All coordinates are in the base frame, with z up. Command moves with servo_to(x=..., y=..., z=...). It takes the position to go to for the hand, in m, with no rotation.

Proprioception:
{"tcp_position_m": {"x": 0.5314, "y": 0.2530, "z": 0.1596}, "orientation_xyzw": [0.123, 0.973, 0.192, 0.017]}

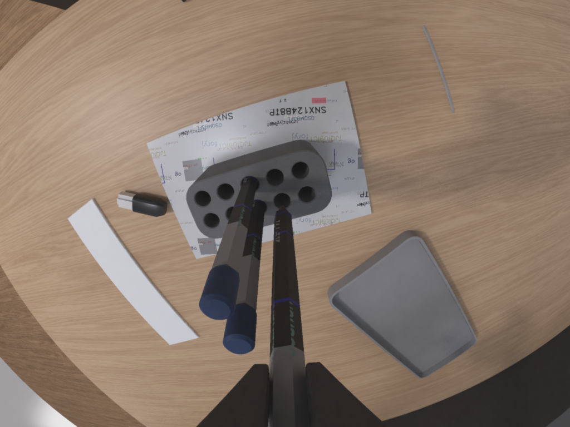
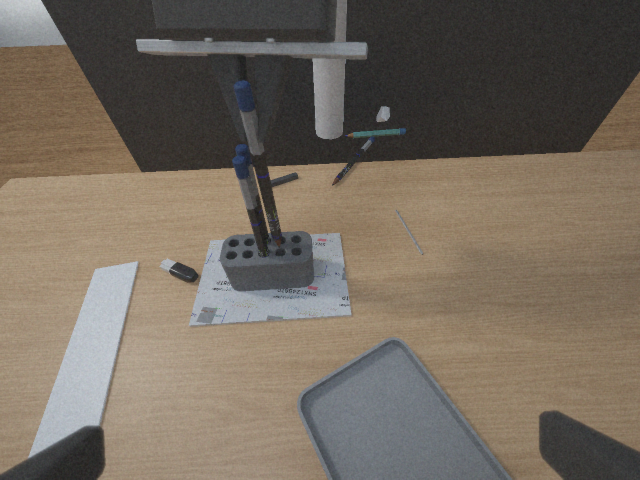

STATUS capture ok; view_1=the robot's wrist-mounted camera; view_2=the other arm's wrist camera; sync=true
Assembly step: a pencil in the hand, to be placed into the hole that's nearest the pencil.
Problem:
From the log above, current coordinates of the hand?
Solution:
{"x": 0.5314, "y": 0.2530, "z": 0.1596}
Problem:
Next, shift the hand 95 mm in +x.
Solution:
servo_to(x=0.6264, y=0.2530, z=0.1596)
